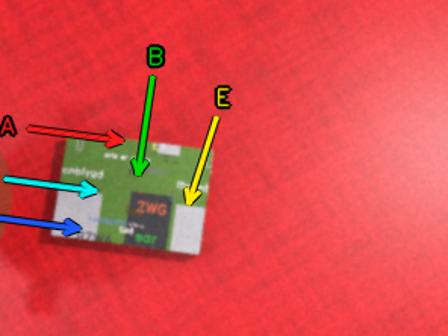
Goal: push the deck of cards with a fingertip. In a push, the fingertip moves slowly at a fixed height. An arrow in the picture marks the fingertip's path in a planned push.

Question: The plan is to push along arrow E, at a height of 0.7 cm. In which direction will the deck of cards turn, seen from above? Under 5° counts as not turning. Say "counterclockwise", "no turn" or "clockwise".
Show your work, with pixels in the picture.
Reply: The push goes from (216, 117) to (188, 202).
In the picture, it goes mostly down.
The center of mass is at (134, 193).
The push's line passes right of the center of mass.
Pushing down, right of the center of mass, turns it clockwise.
Answer: clockwise
